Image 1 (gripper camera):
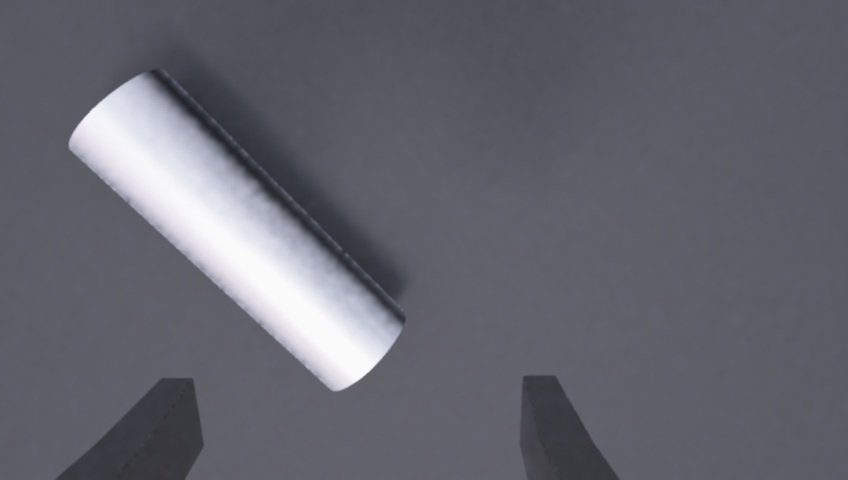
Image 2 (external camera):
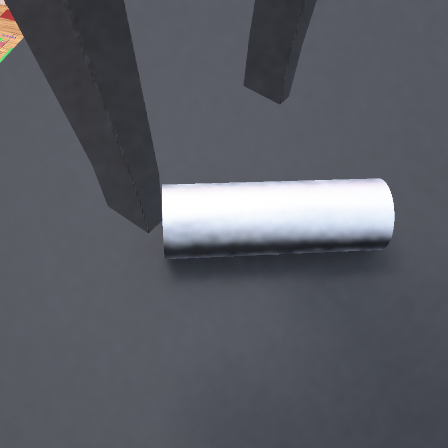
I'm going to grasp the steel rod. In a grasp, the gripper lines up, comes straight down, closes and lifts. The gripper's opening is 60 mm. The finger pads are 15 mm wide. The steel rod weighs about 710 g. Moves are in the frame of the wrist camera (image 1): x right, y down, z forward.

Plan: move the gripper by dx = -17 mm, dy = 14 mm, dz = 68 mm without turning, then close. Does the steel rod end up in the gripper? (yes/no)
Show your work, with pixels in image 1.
Open fingertips: (228, 392) and (426, 391)
Their height above the table: 32 mm
Way in: clear.
The fingers overlap it by 2 mm from their tips.
They meet a corner or a slope.
That's too steep for friction to hold.
Answer: no

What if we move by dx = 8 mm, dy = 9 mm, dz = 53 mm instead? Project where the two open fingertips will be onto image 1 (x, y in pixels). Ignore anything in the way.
(302, 389) and (518, 388)

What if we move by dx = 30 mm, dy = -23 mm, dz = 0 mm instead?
(357, 292) and (681, 289)

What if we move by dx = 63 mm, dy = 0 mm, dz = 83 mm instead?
(487, 338) and (670, 336)

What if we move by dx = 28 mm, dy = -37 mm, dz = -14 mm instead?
(336, 209) and (706, 205)

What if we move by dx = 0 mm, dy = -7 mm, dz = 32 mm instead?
(250, 344) and (498, 342)

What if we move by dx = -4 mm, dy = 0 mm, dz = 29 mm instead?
(229, 376) and (483, 374)

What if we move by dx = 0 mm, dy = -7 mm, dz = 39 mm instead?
(258, 338) and (495, 336)
